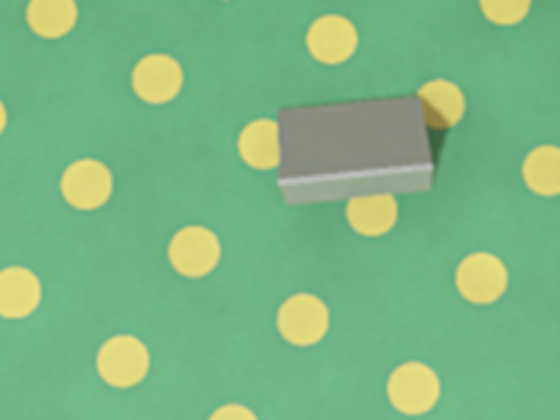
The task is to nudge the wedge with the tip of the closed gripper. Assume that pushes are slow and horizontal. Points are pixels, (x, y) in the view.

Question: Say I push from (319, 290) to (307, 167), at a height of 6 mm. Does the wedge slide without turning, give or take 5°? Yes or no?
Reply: No
